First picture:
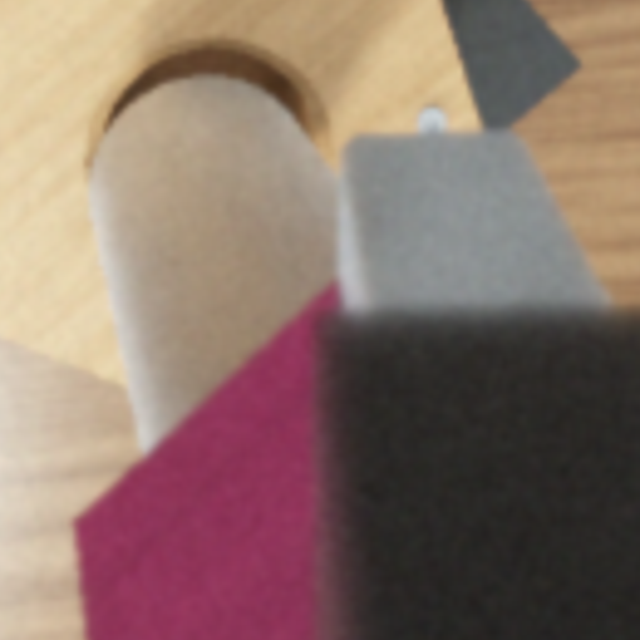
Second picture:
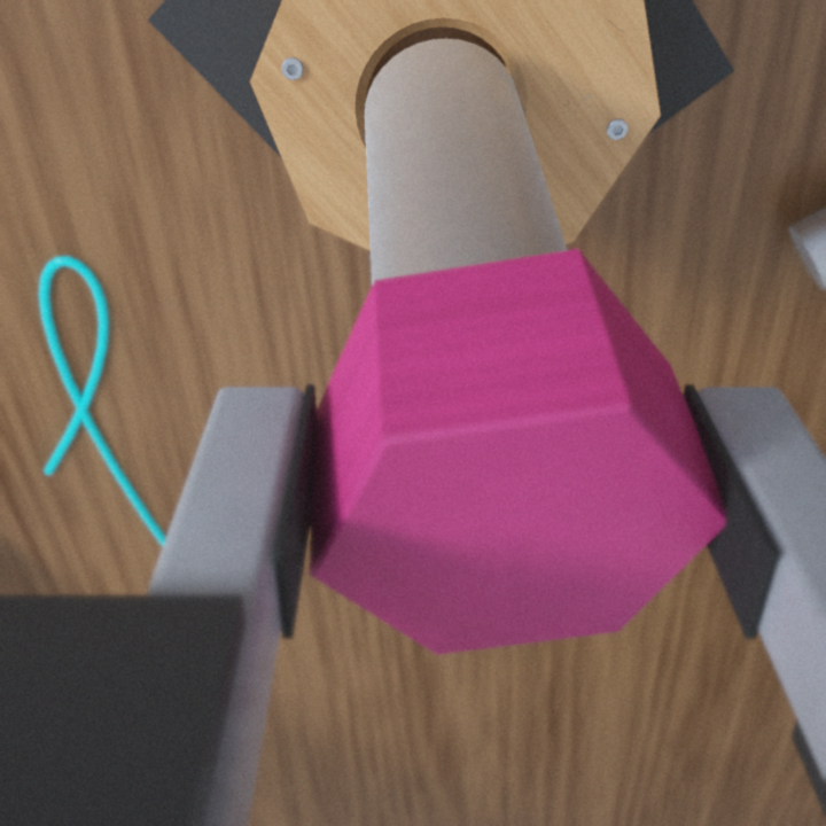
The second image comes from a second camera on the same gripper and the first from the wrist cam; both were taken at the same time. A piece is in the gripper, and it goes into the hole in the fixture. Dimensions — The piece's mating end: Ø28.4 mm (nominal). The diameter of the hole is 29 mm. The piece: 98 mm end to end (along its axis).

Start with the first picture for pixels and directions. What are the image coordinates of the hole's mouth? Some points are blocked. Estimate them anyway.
(210, 157)
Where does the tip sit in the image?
(202, 185)
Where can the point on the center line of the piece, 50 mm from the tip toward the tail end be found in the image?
(301, 398)
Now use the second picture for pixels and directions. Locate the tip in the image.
(441, 116)
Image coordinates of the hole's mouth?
(441, 109)
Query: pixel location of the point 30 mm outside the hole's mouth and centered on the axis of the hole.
(450, 170)
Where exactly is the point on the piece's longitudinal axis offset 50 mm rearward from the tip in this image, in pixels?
(470, 279)
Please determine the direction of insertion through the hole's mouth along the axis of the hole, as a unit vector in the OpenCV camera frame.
[-0.02, -0.61, 0.79]
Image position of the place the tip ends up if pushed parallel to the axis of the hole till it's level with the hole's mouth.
(439, 102)
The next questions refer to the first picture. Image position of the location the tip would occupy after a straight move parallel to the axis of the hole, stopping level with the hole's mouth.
(199, 160)
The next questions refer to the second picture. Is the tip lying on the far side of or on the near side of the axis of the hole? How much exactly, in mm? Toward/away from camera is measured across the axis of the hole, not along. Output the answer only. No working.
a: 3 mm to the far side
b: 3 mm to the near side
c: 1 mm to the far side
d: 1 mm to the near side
d
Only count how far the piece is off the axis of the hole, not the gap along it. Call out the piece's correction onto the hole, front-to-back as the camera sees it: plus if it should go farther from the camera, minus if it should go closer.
+1 mm
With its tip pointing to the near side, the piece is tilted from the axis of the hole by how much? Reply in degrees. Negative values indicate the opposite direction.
8
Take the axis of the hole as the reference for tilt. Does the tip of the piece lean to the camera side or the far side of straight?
It leans to the camera side, by 8°.
